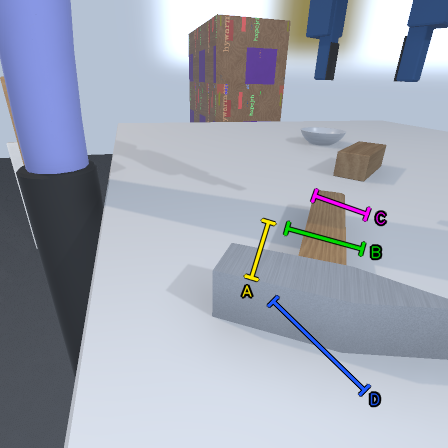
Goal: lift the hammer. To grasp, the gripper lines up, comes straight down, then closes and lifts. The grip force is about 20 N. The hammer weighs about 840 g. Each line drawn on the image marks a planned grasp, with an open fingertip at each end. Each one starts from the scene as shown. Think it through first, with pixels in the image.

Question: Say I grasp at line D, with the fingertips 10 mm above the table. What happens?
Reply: Open fingertips: (273, 301) and (364, 390)
Way in: a finger hits the hammer at (267, 271).
Answer: A finger hits the hammer on the way in.

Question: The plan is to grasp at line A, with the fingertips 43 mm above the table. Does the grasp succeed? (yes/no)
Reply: Open fingertips: (251, 277) and (268, 222)
Way in: clear.
Between the pads: nothing. They close 11 mm short of it.
Answer: no
